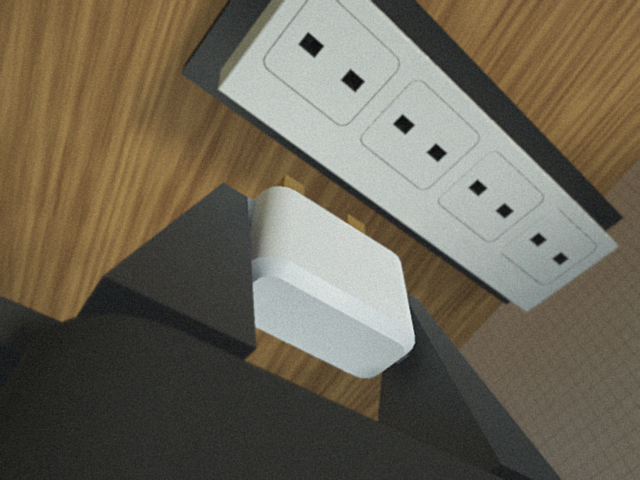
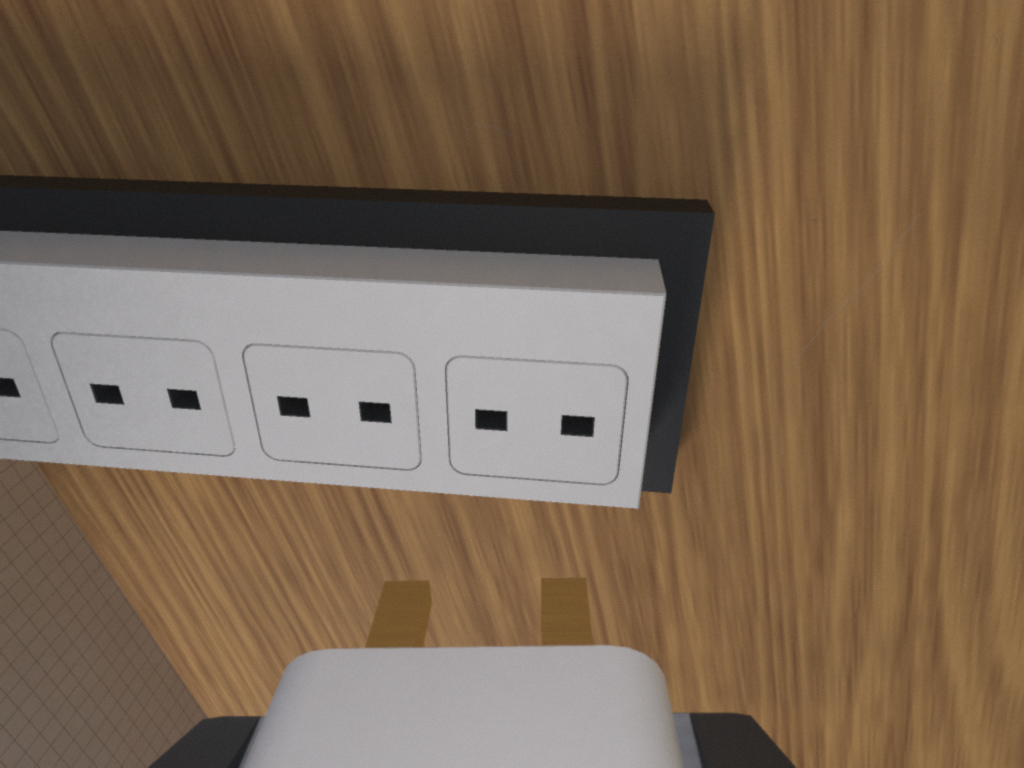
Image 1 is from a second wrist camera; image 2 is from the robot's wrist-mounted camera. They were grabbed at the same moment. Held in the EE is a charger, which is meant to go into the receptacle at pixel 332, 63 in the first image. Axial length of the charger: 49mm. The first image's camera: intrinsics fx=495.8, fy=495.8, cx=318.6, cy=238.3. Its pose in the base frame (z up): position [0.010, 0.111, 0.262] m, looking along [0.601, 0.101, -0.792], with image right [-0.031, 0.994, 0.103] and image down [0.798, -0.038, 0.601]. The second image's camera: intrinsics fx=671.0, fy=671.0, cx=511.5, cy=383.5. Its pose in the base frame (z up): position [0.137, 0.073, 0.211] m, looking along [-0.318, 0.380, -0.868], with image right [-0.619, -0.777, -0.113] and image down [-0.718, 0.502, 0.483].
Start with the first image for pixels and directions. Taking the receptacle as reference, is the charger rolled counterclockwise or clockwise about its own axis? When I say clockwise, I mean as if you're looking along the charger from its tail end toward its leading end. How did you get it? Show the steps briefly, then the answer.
Across its leading end, its midline runs from (281, 178) to (359, 227)
Matched to the receptacle, that would run from (283, 175) to (357, 229)
So it's rolled about 4° counterclockwise
Answer: Counterclockwise

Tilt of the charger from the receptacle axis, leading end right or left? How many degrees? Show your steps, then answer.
Leading end at (322, 203)
30 mm back along its center line: (321, 273)
If it were straight, that would be at (335, 271)
The difference has a component of 13.4 px left
At about 4.14 px/mm, that's 13.4 / 4.14 = 3.2 mm
Its tail end leans asin(3.2 / 30) = 6° that way, so its leading end points right
Answer: Right, 6 degrees

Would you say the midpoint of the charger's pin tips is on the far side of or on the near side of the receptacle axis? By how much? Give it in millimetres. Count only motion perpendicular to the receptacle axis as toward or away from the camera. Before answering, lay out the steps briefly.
The first image: leading end at (322, 203), receptacle at (332, 63)
The second image: leading end at (486, 587), receptacle at (534, 423)
Let g be the gap along the axis, d the offset away from the first image's camera, and s the offset to the right in the first image
s ≈ -16.0 mm
In the first image it looks 34.1 mm out along the axis: 0.33 g + 0.94 d + 0.11 s = 34.1
In the second image it looks 24.2 mm out along the axis: 0.54 g - 0.39 d + 0.75 s = 24.2
Solving: g = 75.5 mm, d = 11.7 mm
Answer: Far side, 11.7 mm
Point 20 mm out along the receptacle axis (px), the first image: (339, 81)
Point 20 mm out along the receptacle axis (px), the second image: (526, 469)
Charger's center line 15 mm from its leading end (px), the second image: (477, 673)
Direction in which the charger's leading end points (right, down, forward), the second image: [0.03, -0.42, 0.91]
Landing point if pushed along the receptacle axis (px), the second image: (532, 352)
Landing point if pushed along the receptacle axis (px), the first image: (302, 103)

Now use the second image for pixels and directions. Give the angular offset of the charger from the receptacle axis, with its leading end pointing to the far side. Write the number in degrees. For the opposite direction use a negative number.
5

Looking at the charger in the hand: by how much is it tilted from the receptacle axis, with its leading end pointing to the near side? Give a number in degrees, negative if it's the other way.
-5

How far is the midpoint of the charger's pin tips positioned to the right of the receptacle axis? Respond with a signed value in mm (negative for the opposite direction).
-3.5

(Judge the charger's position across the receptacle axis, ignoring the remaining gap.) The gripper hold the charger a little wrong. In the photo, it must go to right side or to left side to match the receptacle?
Right side
